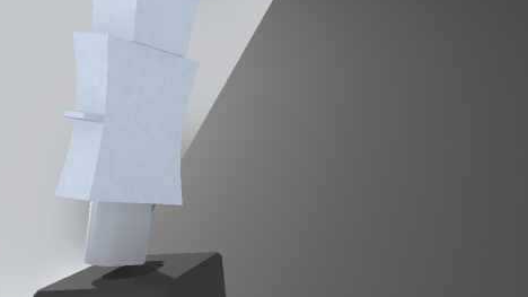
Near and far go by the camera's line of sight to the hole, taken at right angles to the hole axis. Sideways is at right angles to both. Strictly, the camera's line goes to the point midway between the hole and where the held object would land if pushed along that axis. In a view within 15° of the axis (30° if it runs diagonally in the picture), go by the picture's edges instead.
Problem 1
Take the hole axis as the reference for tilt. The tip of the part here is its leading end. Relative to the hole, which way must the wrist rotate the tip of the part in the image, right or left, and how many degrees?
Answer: Right, 12.5 degrees

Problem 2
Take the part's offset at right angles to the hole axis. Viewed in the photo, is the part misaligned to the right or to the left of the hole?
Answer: Left

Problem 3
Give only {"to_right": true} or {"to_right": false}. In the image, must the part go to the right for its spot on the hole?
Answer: {"to_right": true}

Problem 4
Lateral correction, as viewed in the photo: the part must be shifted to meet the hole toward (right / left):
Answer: Right

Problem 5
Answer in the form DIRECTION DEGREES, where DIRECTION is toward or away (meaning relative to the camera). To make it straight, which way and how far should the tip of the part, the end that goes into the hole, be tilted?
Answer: away 2.5
